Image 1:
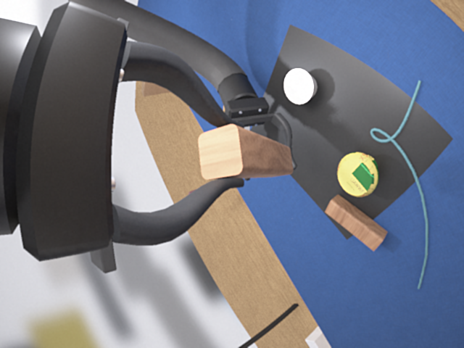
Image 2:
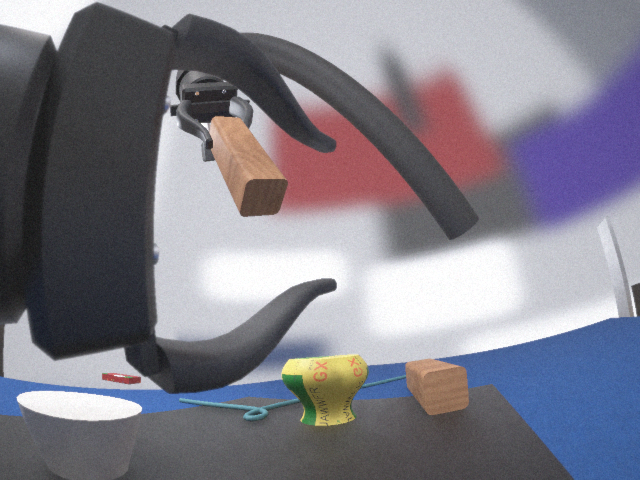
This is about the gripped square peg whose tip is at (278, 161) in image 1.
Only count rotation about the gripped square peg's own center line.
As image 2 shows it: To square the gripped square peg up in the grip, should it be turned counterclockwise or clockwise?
Counterclockwise
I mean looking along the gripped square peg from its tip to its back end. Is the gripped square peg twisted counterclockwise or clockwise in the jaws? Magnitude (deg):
8° clockwise
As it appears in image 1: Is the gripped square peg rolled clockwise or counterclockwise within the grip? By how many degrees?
8° counterclockwise
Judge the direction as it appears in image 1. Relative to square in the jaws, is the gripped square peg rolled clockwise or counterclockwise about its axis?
Counterclockwise
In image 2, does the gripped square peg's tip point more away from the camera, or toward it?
Toward
